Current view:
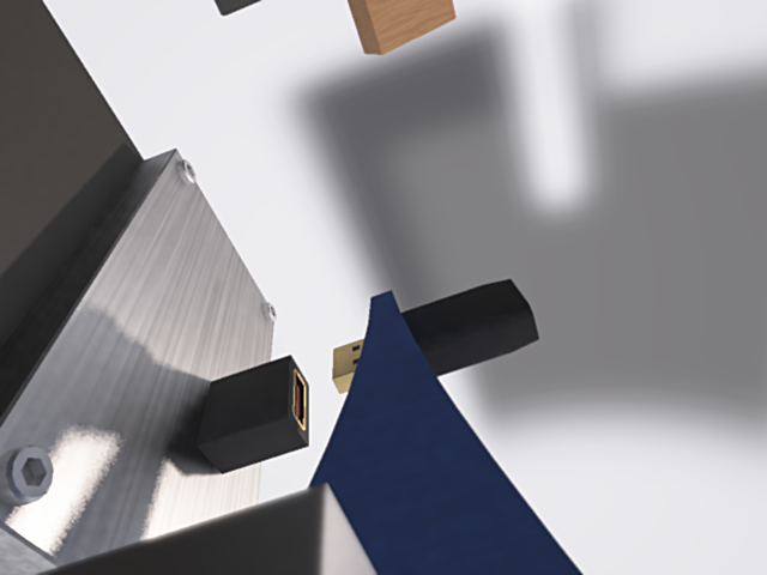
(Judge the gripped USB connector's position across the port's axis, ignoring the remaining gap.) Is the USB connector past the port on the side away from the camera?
Yes

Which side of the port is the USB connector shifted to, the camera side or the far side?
The far side, 5 mm.

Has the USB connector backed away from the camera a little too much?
Yes

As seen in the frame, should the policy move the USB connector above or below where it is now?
Below

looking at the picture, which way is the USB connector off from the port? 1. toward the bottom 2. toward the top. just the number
2
